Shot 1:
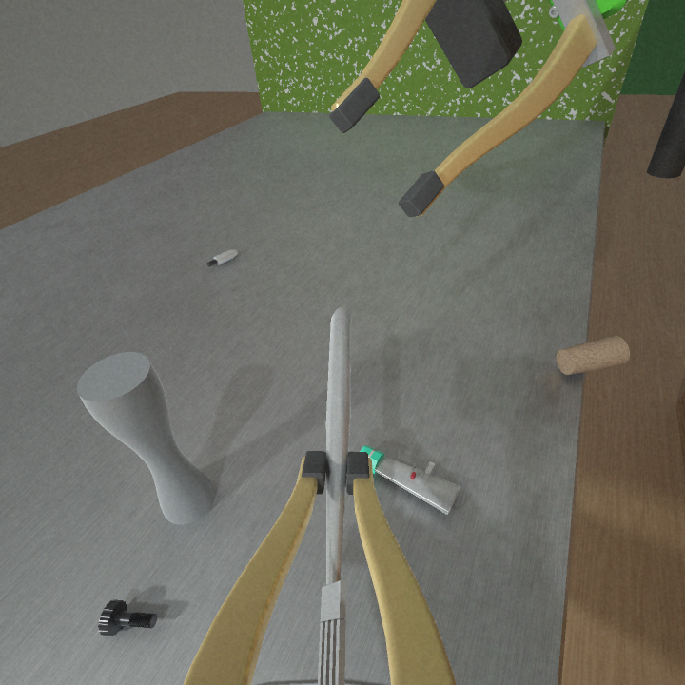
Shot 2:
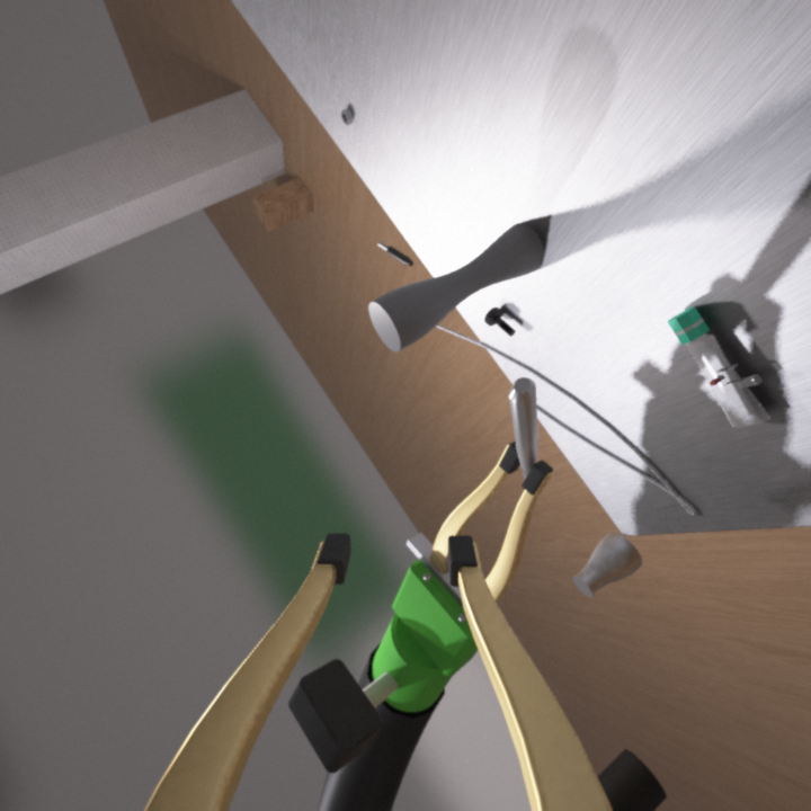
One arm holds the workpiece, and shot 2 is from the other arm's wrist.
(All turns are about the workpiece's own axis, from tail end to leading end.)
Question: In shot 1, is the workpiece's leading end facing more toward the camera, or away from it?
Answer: away
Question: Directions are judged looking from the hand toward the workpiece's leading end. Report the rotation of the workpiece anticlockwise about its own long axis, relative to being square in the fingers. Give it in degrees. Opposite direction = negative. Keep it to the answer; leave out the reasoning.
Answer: -22
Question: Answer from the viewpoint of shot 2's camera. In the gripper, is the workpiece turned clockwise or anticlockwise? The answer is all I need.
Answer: anticlockwise
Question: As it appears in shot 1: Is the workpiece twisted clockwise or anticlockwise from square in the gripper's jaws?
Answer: clockwise
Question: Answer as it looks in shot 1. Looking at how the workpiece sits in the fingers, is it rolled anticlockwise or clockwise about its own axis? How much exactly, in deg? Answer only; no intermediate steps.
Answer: clockwise, 22 degrees
